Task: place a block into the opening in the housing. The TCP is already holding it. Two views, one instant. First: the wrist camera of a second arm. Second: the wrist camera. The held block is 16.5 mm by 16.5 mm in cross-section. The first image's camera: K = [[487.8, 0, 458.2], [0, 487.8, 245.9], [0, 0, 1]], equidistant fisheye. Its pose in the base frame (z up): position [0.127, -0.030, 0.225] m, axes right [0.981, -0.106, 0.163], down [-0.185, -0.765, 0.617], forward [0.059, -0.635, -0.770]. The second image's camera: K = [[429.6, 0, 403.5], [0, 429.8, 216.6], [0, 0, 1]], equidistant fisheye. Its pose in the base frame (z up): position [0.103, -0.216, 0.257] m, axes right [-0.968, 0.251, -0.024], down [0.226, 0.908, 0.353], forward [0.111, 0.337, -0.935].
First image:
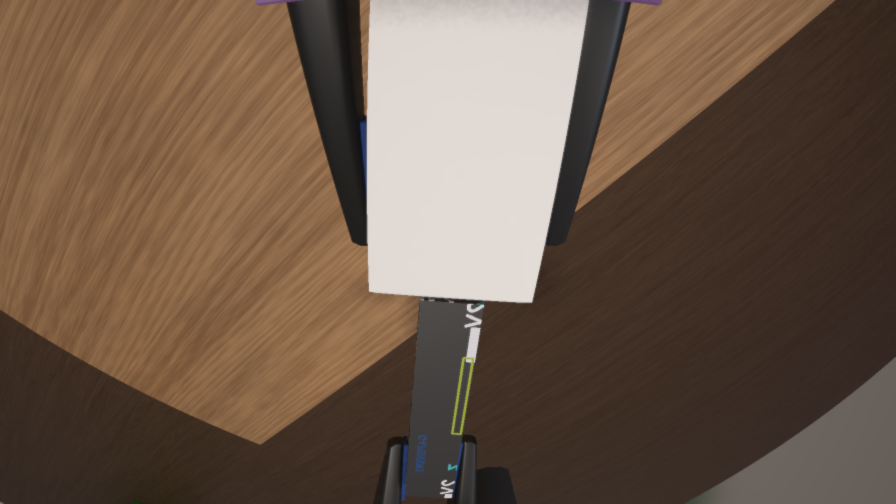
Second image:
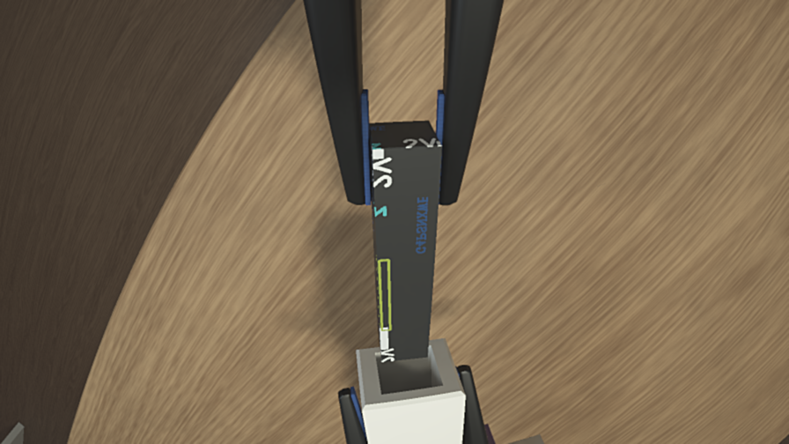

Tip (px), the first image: (451, 286)
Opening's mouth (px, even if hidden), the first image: (450, 259)
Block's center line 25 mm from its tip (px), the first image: (442, 360)
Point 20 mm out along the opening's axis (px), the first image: (445, 318)
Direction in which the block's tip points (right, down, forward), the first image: [0.11, -0.91, -0.39]
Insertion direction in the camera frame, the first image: [0.08, -0.83, -0.55]
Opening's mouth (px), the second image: (407, 368)
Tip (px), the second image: (401, 342)
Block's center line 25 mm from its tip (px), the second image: (402, 295)
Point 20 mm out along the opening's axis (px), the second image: (405, 329)
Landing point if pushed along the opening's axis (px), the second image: (403, 363)
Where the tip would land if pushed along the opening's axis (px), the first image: (454, 253)

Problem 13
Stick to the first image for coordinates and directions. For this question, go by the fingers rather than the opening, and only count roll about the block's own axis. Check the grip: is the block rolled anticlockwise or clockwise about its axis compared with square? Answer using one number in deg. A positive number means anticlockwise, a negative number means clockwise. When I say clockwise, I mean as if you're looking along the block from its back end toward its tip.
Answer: +8

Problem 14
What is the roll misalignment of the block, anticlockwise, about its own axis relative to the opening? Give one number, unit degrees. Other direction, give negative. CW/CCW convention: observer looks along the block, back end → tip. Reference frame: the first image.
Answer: -1

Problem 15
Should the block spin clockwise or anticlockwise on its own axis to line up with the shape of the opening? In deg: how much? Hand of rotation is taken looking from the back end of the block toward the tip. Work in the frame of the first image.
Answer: Anticlockwise, 1 degree

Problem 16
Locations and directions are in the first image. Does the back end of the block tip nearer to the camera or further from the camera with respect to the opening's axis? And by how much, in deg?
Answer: Nearer, 10 degrees

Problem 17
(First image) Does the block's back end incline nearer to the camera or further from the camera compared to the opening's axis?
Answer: Nearer

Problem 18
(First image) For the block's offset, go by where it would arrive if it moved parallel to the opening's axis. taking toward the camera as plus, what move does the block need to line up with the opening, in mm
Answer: +3.3 mm

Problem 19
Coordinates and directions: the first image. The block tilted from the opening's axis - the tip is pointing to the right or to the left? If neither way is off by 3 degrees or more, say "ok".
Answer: ok

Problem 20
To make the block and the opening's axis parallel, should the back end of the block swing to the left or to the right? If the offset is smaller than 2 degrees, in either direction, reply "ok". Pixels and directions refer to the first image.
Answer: ok

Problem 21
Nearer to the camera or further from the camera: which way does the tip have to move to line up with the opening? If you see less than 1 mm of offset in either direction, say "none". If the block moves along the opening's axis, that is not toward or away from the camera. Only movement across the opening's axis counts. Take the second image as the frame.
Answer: Nearer

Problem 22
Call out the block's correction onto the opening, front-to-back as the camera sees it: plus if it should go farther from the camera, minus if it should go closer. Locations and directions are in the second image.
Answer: -3.1 mm
